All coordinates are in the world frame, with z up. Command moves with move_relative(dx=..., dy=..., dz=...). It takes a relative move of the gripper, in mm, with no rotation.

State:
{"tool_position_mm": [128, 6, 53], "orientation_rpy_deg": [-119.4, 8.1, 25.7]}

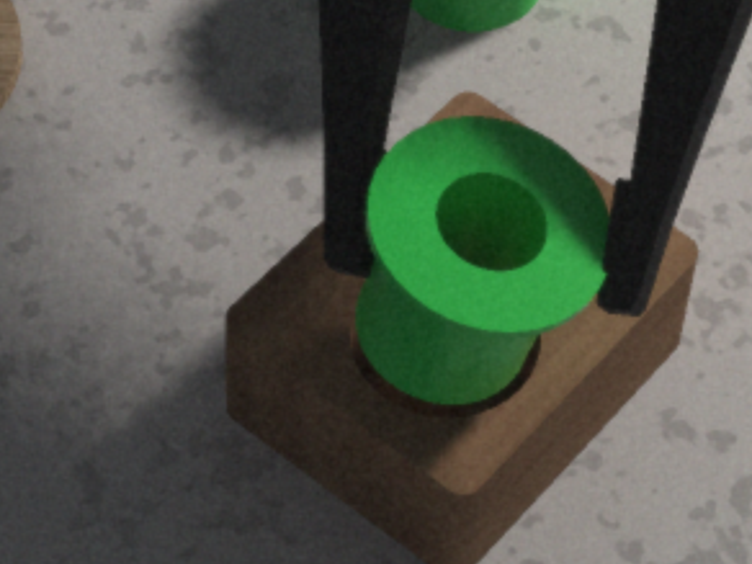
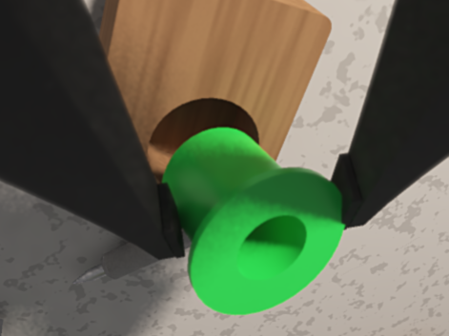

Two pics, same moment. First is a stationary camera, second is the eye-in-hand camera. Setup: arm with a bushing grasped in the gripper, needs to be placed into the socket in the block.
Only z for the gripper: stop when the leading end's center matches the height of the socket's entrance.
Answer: move_relative(dx=0, dy=0, dz=-8)
